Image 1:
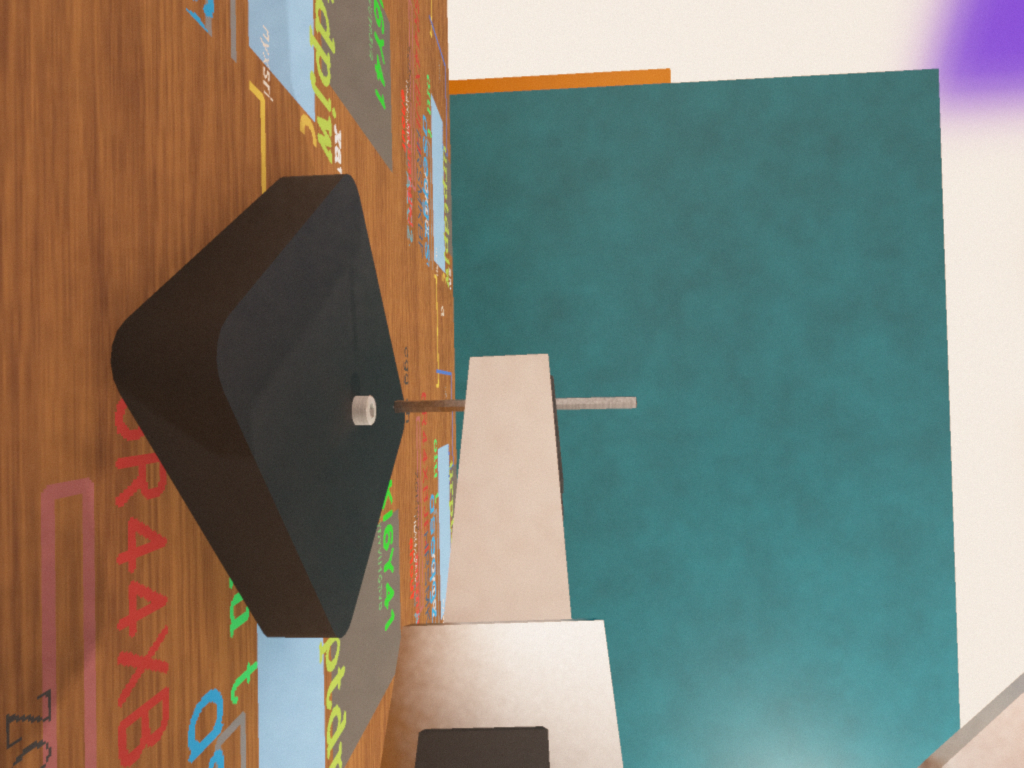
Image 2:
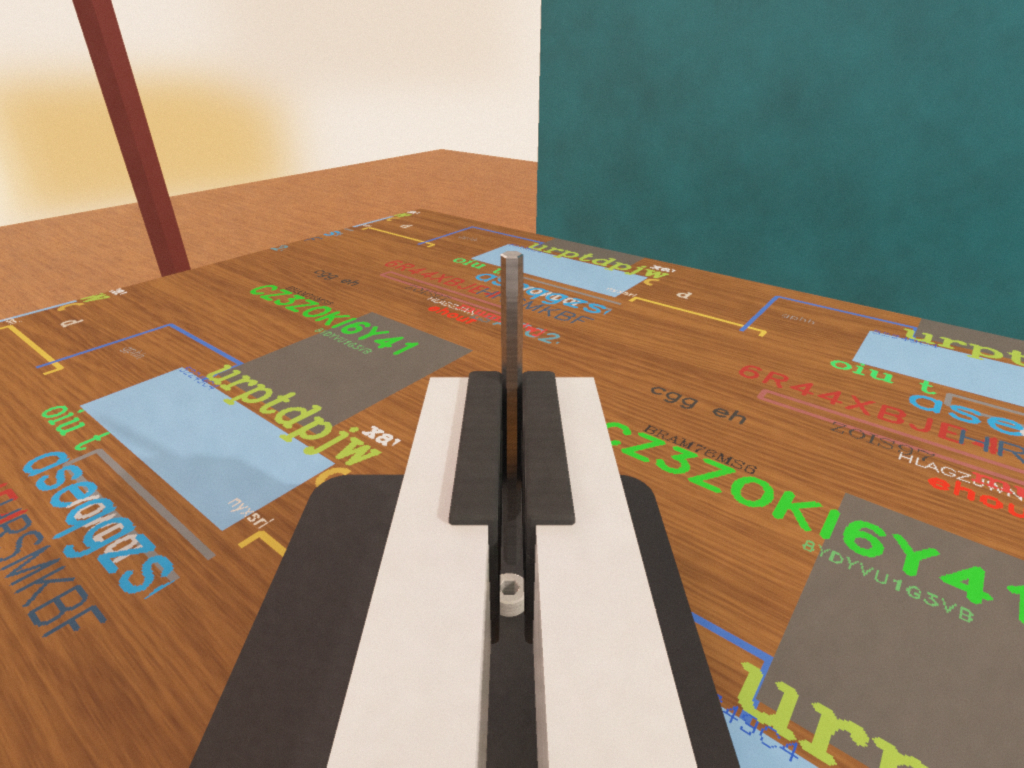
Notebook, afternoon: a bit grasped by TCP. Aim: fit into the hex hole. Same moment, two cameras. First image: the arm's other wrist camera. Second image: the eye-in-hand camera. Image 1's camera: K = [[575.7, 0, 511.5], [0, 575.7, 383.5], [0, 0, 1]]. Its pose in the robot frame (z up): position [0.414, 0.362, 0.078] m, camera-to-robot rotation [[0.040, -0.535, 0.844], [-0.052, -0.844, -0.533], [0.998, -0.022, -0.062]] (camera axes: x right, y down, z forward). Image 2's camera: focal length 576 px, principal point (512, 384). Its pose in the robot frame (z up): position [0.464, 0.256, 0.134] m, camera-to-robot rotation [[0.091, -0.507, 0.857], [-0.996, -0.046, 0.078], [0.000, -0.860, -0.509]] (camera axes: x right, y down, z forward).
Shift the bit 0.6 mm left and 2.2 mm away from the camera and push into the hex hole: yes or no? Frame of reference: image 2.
No. That move goes the wrong way. Shift the bit 0.6 mm left and 2.2 mm toward the camera. Then slide it straight in.
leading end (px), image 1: (395, 406)
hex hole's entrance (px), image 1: (372, 410)
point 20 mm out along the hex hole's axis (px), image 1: (437, 408)
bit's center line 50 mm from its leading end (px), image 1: (558, 403)
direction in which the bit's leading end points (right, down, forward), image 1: [-1.00, 0.02, 0.06]
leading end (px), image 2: (511, 560)
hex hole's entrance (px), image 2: (509, 587)
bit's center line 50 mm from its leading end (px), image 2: (511, 372)
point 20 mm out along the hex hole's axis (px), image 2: (509, 524)
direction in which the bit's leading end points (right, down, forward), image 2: [0.00, 0.86, 0.51]
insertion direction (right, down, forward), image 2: [0.00, 0.86, 0.51]
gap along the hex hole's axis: 6.5 mm
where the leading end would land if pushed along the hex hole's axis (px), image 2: (511, 579)
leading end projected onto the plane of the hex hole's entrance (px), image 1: (374, 407)

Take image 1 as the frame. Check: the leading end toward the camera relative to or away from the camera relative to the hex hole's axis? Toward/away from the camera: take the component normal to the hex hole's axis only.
away
